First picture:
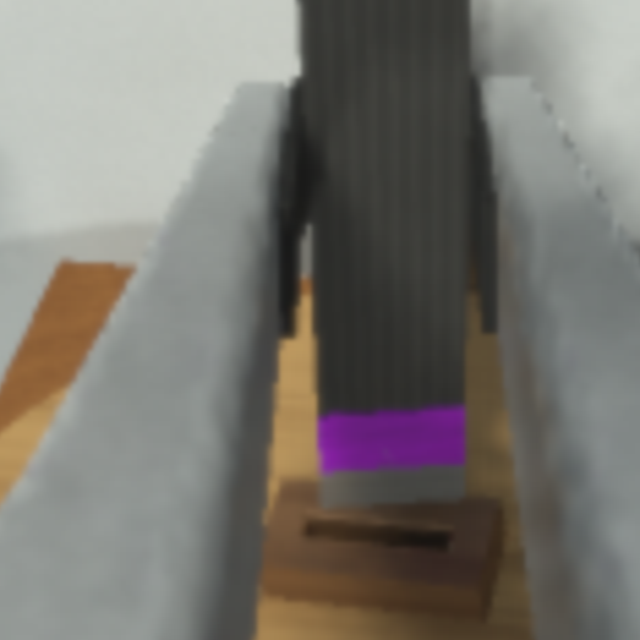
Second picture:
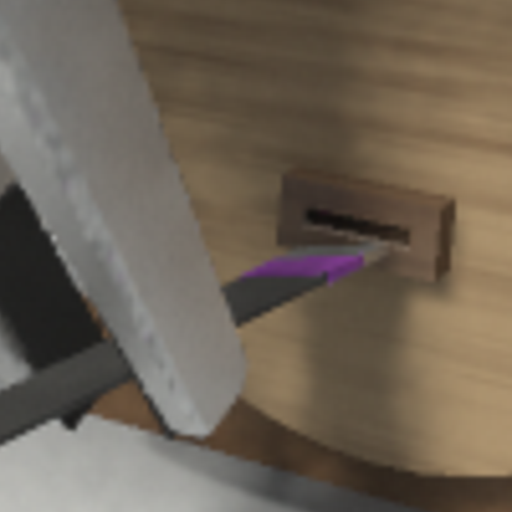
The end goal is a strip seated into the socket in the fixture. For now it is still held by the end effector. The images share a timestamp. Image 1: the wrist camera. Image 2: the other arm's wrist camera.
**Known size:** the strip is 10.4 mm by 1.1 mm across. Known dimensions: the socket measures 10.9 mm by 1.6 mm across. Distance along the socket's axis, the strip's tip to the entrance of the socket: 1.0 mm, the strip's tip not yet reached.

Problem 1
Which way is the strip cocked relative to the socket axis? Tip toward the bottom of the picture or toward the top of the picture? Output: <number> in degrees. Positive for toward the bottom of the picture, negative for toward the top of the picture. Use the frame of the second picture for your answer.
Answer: -2
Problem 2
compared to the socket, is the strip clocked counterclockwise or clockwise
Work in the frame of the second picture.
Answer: counterclockwise
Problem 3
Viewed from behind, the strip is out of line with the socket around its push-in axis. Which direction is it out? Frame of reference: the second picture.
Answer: Counterclockwise
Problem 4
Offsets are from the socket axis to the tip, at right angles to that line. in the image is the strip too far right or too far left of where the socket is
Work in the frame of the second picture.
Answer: too far left
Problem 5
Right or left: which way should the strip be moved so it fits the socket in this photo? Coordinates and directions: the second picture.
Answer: right
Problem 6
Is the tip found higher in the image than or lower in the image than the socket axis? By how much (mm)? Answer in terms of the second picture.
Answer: lower, 2.2 mm
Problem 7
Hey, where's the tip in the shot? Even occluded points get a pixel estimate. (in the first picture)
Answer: (392, 496)
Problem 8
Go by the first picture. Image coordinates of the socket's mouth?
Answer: (376, 531)
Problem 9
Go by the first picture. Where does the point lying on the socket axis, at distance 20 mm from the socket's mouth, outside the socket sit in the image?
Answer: (320, 351)
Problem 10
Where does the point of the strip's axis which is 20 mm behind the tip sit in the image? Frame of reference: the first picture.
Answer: (389, 309)
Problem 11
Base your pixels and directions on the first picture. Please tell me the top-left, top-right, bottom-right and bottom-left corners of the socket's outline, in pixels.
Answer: (309, 514), (451, 528), (446, 548), (303, 533)
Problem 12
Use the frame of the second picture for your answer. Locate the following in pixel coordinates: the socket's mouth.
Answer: (356, 227)
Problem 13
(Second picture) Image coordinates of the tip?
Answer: (342, 250)
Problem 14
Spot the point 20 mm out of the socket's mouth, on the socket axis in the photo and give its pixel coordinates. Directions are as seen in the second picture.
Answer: (265, 284)
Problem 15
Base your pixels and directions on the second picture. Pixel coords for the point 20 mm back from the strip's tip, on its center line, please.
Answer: (218, 311)
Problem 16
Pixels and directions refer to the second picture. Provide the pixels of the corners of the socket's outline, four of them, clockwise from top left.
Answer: (306, 209), (409, 231), (407, 247), (305, 224)
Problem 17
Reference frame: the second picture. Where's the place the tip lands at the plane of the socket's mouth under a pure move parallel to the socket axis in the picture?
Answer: (346, 248)
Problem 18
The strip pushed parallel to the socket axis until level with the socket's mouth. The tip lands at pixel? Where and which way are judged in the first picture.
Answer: (395, 505)
